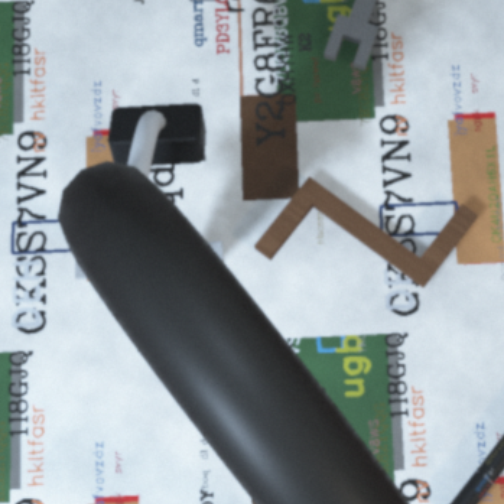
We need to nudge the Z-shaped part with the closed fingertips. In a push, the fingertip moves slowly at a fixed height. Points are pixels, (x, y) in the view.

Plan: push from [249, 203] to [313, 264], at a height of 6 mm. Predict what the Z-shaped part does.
It slides, and turns counterclockwise by about 20° (seen from above).
